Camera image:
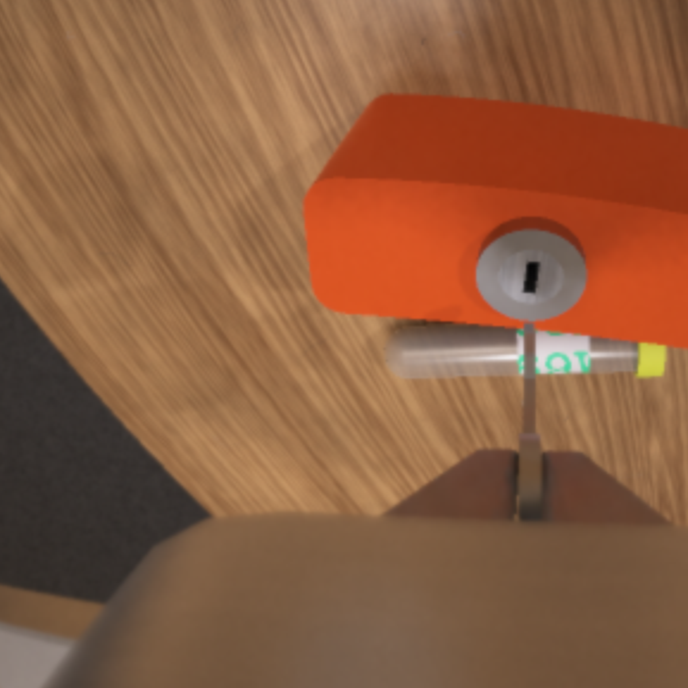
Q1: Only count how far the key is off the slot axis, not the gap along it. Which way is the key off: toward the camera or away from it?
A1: Away from the camera, 1.6 mm.
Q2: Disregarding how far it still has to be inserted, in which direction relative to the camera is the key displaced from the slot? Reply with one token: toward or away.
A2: away
